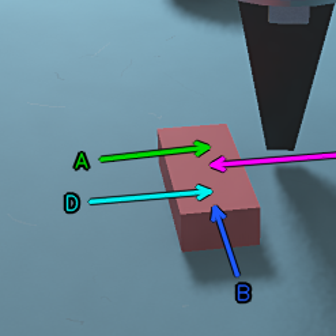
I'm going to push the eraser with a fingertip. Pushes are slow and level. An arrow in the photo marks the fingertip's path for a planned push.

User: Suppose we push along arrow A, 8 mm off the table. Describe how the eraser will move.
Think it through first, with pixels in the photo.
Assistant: The push goes from [101, 159] to [207, 147].
In the photo, it goes mostly right.
The center of mass is at [205, 183]. Projected to the push's height, it's at [205, 177].
The push's line passes above the center of mass.
Pushing right, above the center of mass, turns it clockwise.
Answer: It slides, and turns clockwise by about 35° (seen from above).
